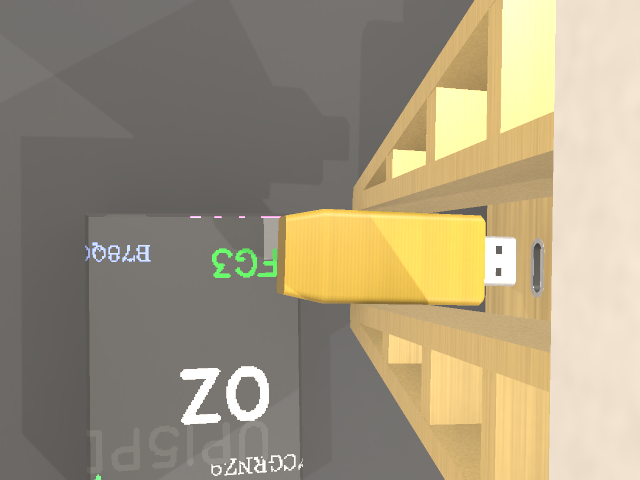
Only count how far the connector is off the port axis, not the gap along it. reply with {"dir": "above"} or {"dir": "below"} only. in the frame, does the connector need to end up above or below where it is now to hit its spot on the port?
{"dir": "below"}

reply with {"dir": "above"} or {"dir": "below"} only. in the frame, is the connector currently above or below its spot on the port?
{"dir": "above"}

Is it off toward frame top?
Yes

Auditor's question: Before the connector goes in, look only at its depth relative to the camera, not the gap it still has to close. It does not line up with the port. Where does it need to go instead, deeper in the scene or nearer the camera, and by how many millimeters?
Deeper in the scene, 3 mm
